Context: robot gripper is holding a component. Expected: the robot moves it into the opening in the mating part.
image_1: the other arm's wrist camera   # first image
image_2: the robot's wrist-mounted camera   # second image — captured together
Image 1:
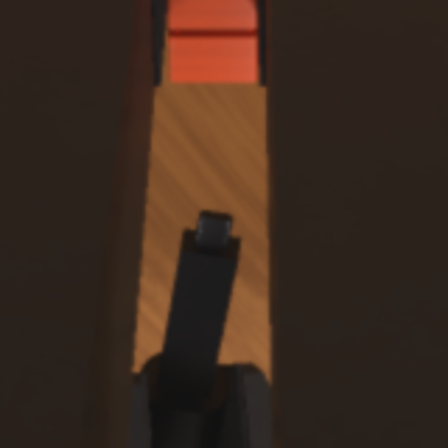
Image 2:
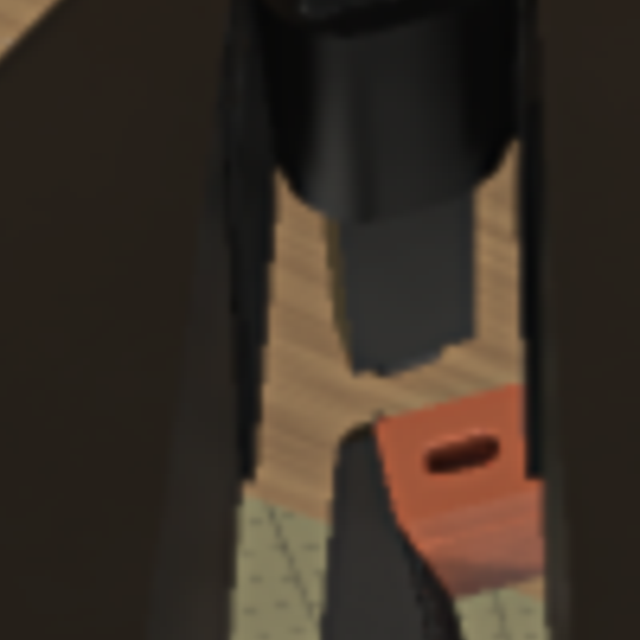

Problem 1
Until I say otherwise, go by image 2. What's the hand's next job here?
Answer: Tilt the component's rear end 7.0° to the left and 5.9° toward the bottom of the picture, pivoting on its tip. Turn it 4.9° clockwise, as seen from its rear end. Then push it straight in.
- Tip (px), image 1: [216, 215]
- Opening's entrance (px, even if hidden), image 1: [213, 62]
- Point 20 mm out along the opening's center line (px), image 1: [215, 206]
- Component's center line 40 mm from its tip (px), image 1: [174, 435]
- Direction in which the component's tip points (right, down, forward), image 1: [0.14, -0.82, -0.55]
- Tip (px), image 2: [407, 360]
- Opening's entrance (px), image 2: [461, 453]
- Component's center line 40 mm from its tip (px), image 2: [388, 26]
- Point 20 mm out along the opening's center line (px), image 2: [412, 366]
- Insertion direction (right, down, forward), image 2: [0.13, 0.37, 0.92]
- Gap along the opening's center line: 21 mm
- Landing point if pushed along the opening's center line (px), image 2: [460, 453]
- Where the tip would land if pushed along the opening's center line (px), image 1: [214, 62]
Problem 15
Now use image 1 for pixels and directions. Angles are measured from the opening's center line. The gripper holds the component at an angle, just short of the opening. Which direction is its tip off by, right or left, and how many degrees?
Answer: Right, 8.1 degrees
